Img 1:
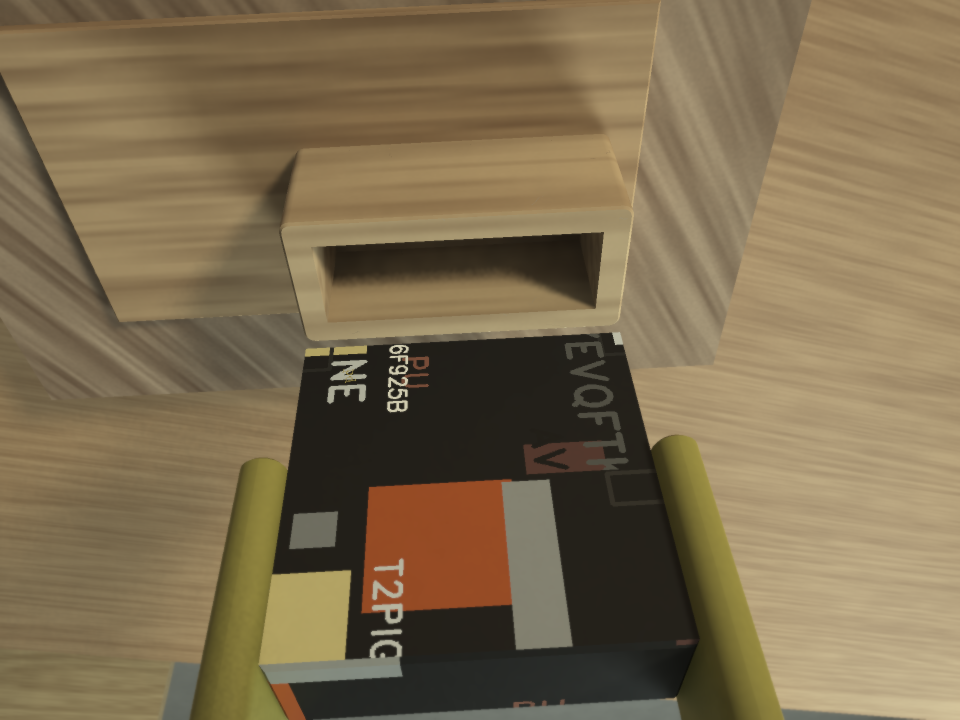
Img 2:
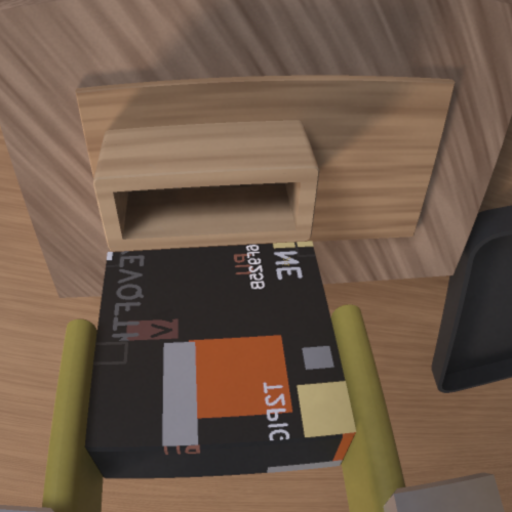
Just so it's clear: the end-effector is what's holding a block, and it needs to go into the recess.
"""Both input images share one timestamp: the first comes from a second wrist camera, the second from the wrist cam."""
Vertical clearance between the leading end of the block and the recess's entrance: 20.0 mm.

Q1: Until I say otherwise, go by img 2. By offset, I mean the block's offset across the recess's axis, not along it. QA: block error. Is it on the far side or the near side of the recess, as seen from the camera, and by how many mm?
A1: Near side, 1 mm
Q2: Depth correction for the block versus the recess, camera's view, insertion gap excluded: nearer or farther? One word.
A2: farther
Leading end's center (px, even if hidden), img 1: [465, 372]
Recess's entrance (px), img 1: [459, 279]
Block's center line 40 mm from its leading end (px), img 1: [479, 637]
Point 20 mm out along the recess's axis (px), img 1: [464, 367]
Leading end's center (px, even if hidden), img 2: [211, 267]
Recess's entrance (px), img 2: [208, 211]
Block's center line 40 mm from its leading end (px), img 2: [220, 435]
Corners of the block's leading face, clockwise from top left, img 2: [110, 251], [308, 241], [303, 281], [120, 290]
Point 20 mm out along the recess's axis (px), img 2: [211, 270]
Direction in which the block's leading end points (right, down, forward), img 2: [-0.05, -0.71, 0.70]
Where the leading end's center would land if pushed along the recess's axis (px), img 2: [207, 208]
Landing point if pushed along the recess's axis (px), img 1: [460, 283]
